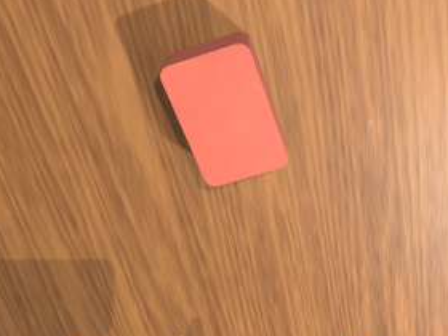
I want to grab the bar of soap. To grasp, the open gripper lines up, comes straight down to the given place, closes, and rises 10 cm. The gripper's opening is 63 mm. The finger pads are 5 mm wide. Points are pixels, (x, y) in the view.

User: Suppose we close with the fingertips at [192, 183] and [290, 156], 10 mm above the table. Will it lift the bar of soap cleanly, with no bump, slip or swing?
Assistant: No
